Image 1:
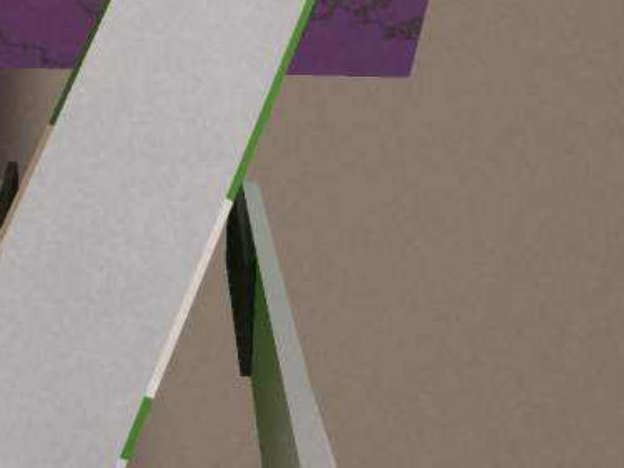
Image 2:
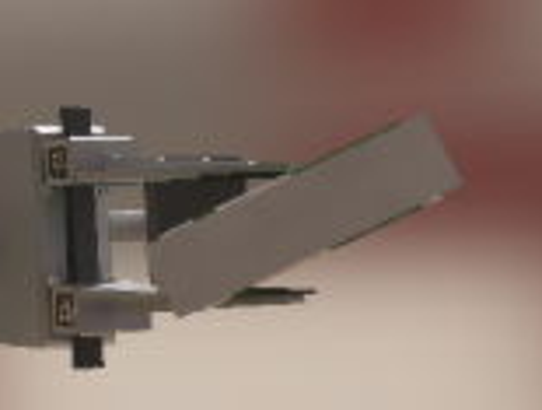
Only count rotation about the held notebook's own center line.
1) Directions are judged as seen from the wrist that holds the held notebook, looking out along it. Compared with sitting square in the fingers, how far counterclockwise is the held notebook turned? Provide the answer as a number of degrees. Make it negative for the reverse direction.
-23.3
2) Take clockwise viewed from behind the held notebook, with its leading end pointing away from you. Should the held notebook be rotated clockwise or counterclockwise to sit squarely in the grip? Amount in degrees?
Counterclockwise, 23.3°
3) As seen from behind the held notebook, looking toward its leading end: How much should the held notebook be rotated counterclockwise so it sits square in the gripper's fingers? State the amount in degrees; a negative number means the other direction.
23.3
